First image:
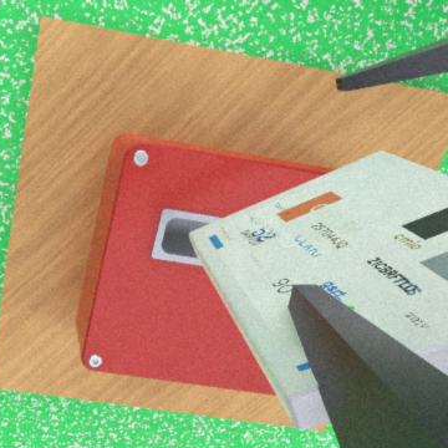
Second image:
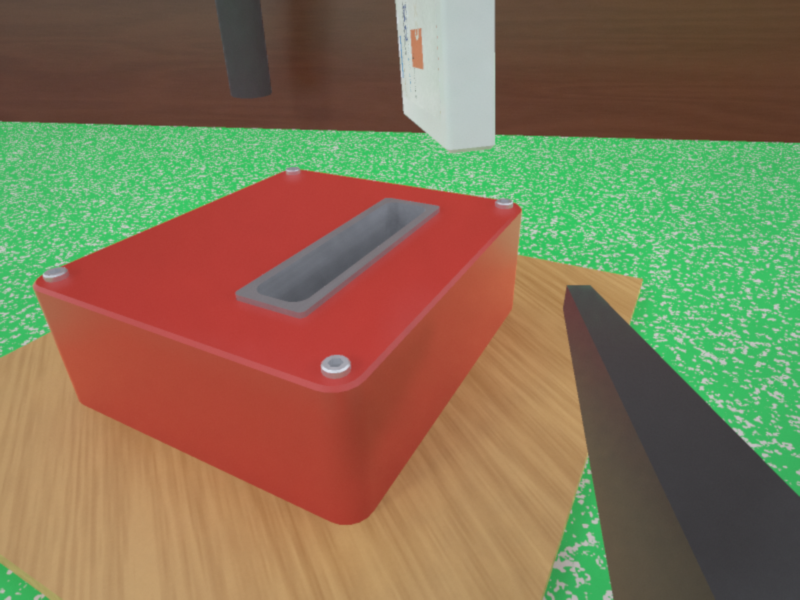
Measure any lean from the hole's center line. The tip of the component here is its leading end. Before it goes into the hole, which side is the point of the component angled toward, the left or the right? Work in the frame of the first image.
It's angled toward the right.
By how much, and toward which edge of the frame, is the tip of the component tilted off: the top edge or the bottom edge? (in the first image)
4.8° toward the top edge
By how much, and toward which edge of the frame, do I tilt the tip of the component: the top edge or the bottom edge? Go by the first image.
4.8° toward the bottom edge
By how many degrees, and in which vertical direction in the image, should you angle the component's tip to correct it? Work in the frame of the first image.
4.8° down
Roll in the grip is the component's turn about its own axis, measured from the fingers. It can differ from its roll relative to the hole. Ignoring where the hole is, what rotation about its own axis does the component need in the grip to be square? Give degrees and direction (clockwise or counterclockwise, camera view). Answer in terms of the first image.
26.2° clockwise
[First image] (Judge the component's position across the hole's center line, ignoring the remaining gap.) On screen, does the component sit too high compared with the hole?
Yes
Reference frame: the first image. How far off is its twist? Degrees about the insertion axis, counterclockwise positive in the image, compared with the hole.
+35.7
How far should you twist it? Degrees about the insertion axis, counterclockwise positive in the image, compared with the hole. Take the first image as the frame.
-35.7
